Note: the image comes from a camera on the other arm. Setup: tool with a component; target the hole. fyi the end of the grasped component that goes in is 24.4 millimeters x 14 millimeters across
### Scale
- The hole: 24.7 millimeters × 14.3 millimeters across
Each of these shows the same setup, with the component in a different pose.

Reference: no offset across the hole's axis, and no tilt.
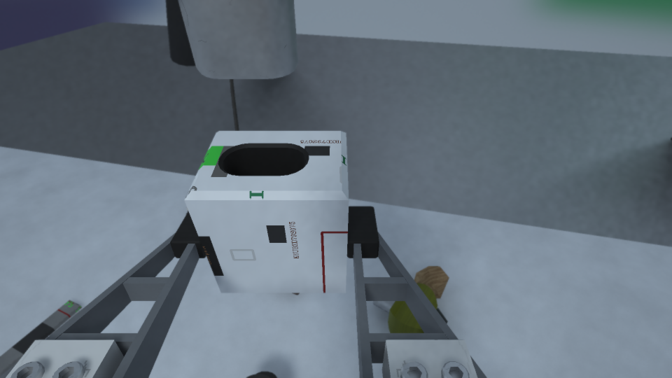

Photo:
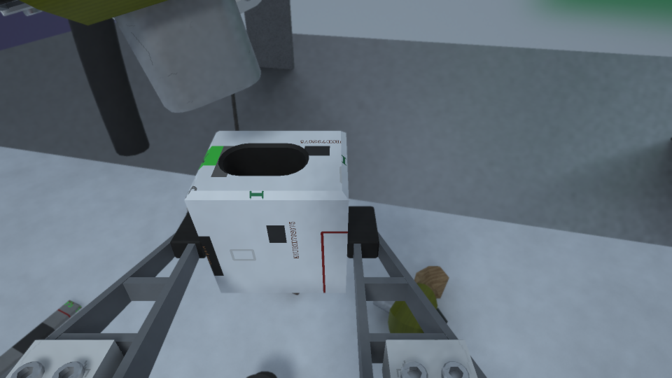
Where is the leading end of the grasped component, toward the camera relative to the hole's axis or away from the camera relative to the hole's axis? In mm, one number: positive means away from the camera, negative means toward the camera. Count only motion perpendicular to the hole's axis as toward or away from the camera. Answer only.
-1.1
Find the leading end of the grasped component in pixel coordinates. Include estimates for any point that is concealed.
x=215, y=91
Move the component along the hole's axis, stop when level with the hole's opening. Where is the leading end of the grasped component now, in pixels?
x=234, y=166
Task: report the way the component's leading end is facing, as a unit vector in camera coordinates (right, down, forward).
[0.22, 0.77, 0.60]

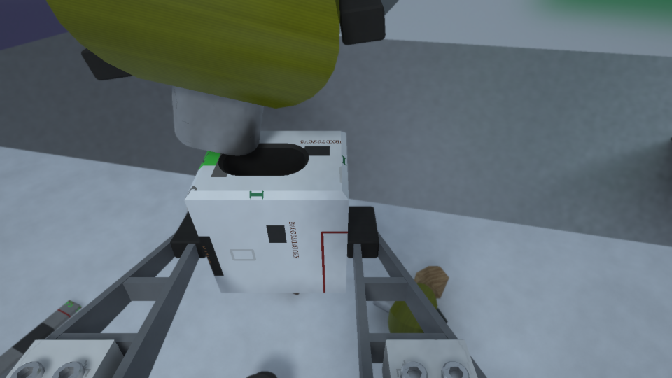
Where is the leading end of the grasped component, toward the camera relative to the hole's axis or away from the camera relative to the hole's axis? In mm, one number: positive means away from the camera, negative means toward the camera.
+10.5
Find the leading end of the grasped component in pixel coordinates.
x=218, y=138
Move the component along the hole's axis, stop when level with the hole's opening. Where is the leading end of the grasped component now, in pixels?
x=220, y=146
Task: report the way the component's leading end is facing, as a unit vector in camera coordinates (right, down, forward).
[-0.25, 0.70, 0.67]

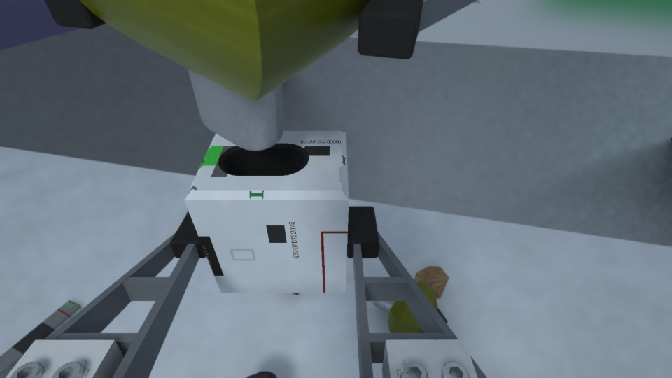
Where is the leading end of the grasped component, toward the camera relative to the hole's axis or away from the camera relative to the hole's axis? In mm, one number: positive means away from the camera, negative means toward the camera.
0.0
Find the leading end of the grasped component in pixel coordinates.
x=242, y=125
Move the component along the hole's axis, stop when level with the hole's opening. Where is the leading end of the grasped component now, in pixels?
x=250, y=160
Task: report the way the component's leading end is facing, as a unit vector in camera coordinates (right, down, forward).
[-0.08, 0.64, 0.76]

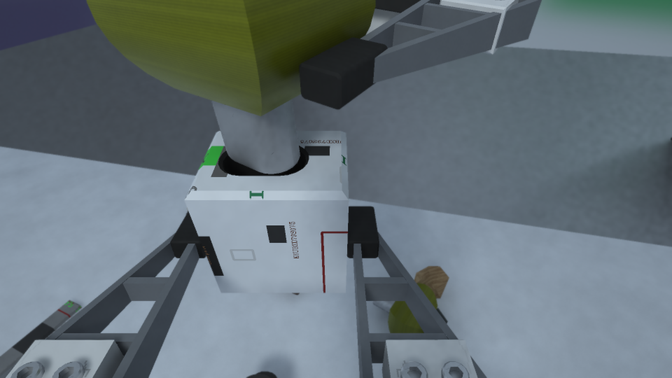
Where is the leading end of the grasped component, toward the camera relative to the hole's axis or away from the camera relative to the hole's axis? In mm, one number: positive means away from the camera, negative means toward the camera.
+0.1
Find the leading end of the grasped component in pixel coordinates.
x=263, y=155
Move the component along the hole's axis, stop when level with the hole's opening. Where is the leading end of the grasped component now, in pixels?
x=264, y=158
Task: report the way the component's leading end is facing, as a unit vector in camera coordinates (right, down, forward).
[0.06, 0.78, 0.62]

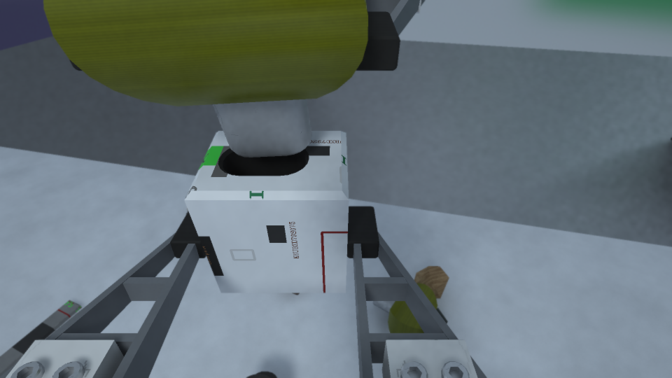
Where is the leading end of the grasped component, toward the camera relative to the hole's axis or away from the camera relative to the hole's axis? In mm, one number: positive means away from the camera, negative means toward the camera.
+2.1
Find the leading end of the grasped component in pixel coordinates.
x=271, y=140
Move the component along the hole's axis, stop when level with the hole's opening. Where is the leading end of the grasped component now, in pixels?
x=273, y=153
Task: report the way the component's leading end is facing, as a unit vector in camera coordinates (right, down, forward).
[0.06, 0.64, 0.77]

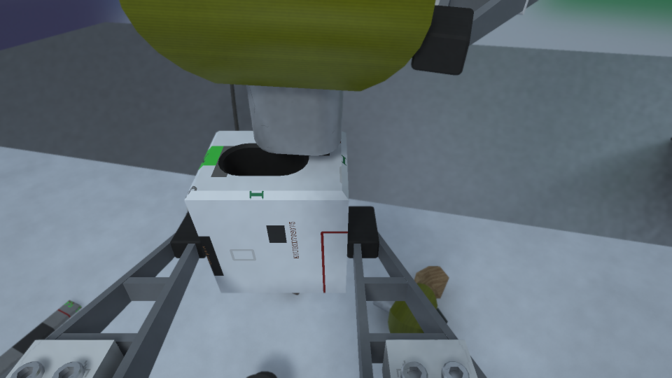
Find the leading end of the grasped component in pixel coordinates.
x=298, y=140
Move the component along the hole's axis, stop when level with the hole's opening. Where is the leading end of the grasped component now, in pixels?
x=299, y=158
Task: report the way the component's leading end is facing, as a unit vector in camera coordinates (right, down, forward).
[-0.03, 0.74, 0.67]
